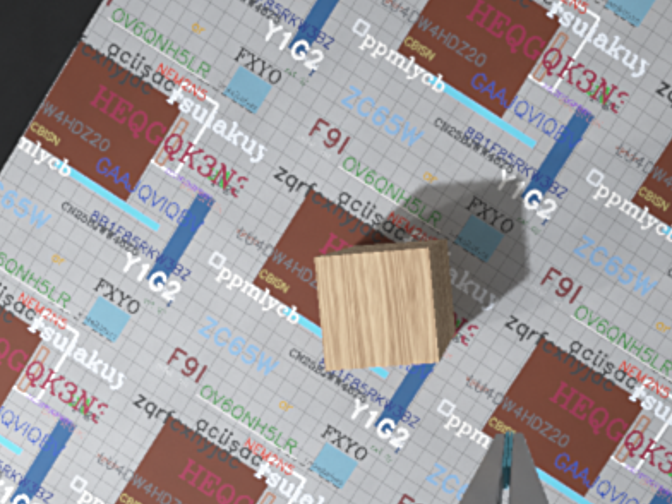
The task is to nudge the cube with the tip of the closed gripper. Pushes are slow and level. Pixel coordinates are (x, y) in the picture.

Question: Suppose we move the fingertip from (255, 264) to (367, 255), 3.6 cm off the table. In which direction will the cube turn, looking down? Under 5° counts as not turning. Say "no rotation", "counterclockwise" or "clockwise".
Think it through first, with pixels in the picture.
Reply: In the picture, it goes mostly right.
The center of mass is at (391, 298). Projected to the push's height, it's at (387, 301).
The push's line passes above the center of mass.
Pushing right, above the center of mass, turns it clockwise.
Answer: clockwise
